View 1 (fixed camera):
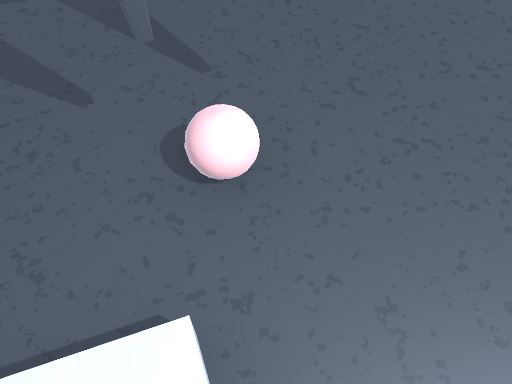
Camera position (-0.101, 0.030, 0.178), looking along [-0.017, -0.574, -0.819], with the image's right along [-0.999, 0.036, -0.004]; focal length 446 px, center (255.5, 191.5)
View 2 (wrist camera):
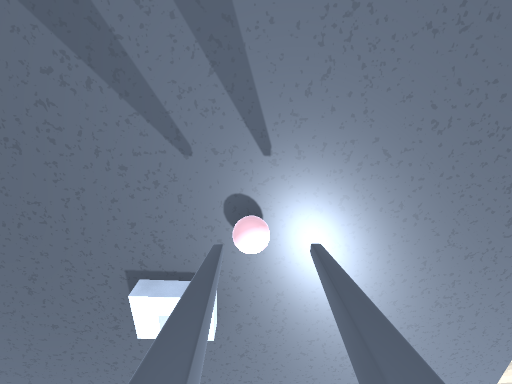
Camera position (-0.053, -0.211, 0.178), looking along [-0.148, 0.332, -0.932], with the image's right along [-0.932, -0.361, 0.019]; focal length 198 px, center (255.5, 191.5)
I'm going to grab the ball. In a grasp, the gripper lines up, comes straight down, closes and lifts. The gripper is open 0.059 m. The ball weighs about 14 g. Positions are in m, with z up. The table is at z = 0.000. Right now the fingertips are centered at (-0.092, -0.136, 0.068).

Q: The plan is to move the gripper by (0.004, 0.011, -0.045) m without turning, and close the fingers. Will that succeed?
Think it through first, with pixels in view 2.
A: Open fingertips: (222, 225) and (287, 225)
Their height above the table: 0.022 m
Way in: clear.
The fingers overlap it by 0.010 m from their tips.
They meet a corner or a slope.
That's too steep for friction to hold.
Answer: No.
